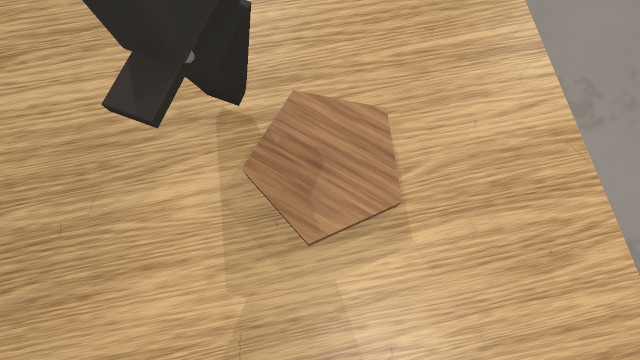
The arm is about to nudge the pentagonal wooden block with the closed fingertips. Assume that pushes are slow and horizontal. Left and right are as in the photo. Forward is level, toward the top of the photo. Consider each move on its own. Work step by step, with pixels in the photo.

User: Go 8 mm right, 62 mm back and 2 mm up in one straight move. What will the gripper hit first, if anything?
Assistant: Path of the gripper's tip: [226, 94] to [233, 208]
Height above the table: 7 mm to 9 mm
After 34 mm, a finger hits the pentagonal wooden block at [243, 165].
Answer: The pentagonal wooden block

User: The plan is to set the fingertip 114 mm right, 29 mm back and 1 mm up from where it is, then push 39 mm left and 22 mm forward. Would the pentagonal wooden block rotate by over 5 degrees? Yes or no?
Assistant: Center of mass: [326, 164]
Path: [442, 145] to [365, 105]
Looking along the push, its line passes 39 mm right of the center of mass.
Pushing on the right turns it counterclockwise.
Answer: Yes

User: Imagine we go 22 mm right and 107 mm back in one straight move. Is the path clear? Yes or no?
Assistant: Path of the gripper's tip: [226, 94] to [259, 304]
Height above the table: 7 mm to 7 mm
After 31 mm, a finger hits the pentagonal wooden block at [247, 159].
Answer: No

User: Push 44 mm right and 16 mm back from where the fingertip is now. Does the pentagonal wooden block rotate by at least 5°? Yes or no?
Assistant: Center of mass: [326, 164]
Path: [226, 94] to [308, 123]
Looking along the push, its line passes 18 mm left of the center of mass.
Pushing on the left turns it clockwise.
Answer: Yes

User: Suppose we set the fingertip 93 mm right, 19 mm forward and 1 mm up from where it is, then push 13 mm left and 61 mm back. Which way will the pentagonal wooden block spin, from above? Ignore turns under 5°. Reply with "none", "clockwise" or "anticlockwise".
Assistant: Center of mass: [326, 164]
Path: [398, 63] to [379, 168]
Looking along the push, its line passes 27 mm left of the center of mass.
Pushing on the left turns it clockwise.
Answer: clockwise

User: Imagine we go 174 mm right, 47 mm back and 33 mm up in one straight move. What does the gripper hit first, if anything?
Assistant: Path of the gripper's tip: [226, 94] to [615, 161]
Height above the table: 7 mm to 40 mm
After 22 mm, a finger hits the pentagonal wooden block at [278, 112].
Answer: The pentagonal wooden block

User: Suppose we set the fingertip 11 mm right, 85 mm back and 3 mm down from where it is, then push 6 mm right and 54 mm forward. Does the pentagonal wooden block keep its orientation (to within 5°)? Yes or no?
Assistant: Center of mass: [326, 164]
Path: [239, 257] to [257, 152]
Looking along the push, its line passes 36 mm left of the center of mass.
Pushing on the left turns it clockwise.
Answer: No
